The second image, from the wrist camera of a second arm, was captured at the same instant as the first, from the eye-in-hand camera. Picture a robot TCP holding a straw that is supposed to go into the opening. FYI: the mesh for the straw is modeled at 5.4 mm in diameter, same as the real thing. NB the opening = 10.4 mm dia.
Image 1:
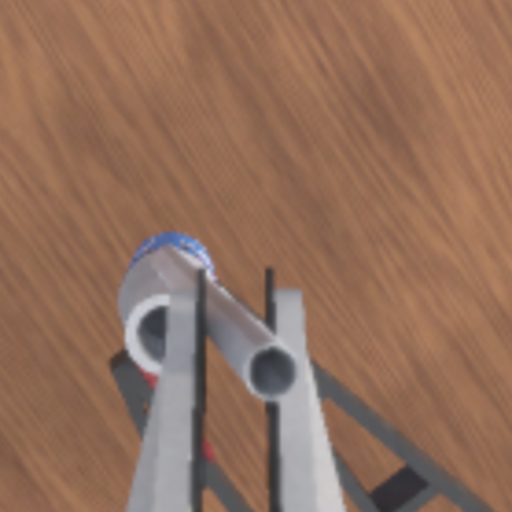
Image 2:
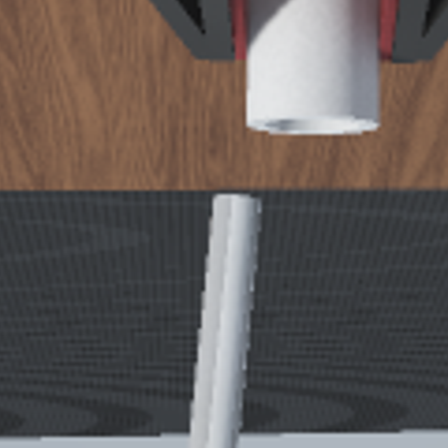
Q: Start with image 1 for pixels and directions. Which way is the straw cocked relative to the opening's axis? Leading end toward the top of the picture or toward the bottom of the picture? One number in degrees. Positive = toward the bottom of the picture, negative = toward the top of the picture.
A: -1
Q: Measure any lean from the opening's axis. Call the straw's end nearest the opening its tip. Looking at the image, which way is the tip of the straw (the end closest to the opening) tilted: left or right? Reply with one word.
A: left
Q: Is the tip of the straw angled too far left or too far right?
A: Too far left
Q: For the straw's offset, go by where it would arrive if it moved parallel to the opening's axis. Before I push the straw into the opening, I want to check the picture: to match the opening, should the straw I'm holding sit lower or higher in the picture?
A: lower
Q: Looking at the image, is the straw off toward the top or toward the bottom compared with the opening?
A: It's off toward the top of the image.
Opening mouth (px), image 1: [165, 334]
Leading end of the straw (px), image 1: [168, 261]
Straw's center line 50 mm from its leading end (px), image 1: [202, 297]
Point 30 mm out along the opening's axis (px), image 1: [162, 362]
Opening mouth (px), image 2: [312, 125]
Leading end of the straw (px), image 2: [237, 199]
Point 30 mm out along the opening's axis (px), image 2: [310, 409]
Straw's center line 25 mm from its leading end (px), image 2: [215, 422]
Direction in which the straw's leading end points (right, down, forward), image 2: [0.09, -0.97, 0.22]
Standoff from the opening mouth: 7.0 mm
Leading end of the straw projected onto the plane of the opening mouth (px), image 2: [238, 137]
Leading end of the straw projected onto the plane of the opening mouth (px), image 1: [168, 257]
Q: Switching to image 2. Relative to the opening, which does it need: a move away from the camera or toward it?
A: toward
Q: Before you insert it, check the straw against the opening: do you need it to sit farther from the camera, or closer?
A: Closer
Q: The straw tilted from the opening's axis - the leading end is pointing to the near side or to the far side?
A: Far side
